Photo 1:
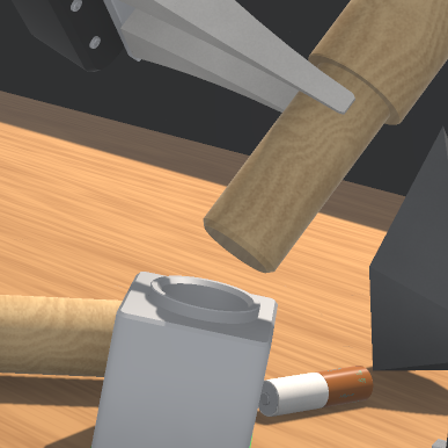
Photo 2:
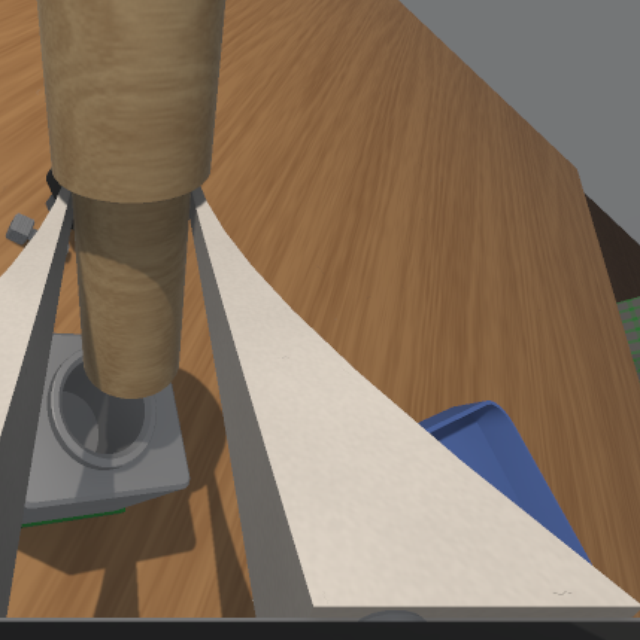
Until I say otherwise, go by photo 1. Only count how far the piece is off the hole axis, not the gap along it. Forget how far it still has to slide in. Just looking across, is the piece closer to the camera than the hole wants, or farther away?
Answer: closer

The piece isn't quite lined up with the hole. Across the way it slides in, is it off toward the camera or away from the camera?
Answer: toward

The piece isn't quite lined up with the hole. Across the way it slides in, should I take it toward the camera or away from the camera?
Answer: away

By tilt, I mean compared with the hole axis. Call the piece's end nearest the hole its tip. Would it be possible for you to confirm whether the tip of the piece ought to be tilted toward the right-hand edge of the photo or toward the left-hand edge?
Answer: It ought to be tilted toward the right-hand edge.

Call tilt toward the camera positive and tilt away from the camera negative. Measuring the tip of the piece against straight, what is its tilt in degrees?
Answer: +23°

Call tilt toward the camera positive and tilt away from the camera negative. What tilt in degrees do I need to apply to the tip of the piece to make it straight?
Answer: -23°

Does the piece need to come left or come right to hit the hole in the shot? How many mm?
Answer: Left, 7 mm

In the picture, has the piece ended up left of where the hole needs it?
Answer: No

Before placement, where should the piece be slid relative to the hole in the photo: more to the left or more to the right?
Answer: It should be slid more to the left.
